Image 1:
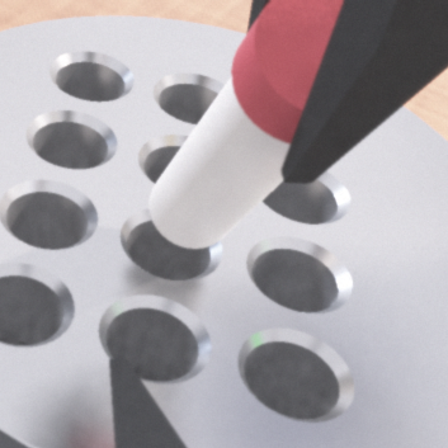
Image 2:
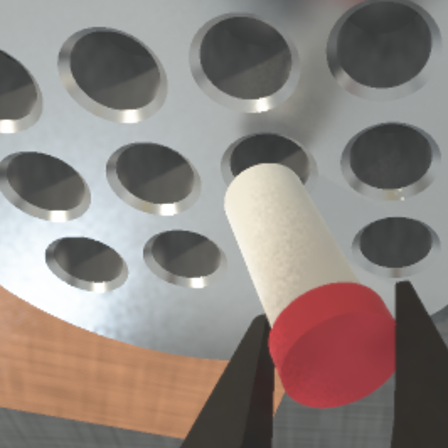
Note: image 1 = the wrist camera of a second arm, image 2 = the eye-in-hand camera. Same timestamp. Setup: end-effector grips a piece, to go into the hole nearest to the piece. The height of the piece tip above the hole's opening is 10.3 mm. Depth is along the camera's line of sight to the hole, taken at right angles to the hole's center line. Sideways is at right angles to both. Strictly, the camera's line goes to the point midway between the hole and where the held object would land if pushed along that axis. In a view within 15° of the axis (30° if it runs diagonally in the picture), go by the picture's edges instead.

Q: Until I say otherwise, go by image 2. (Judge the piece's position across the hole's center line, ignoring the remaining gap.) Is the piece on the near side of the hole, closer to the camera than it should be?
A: Yes
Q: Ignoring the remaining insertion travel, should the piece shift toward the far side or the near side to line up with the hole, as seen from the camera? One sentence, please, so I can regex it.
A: It should shift toward the far side.
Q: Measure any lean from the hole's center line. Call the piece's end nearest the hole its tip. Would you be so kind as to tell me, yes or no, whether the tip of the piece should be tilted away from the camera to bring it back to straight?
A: No
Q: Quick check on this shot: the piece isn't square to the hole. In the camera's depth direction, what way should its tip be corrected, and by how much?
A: Toward the camera, 14°
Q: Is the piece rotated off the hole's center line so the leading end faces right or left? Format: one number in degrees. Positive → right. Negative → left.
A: -19
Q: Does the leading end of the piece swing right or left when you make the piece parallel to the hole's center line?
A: right
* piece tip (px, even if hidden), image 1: (189, 210)
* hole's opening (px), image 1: (171, 242)
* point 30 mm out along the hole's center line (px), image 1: (214, 135)
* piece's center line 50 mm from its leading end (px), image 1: (307, 74)
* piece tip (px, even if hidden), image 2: (263, 197)
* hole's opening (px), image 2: (269, 172)
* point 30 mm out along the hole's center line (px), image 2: (256, 263)
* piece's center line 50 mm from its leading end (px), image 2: (332, 338)
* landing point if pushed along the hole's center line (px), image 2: (267, 168)
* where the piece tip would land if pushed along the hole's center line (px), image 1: (175, 243)
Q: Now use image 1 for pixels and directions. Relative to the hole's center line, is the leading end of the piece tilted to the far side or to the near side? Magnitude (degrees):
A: far side, 21°
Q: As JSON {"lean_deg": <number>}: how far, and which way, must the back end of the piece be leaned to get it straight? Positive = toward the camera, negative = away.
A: {"lean_deg": -21}
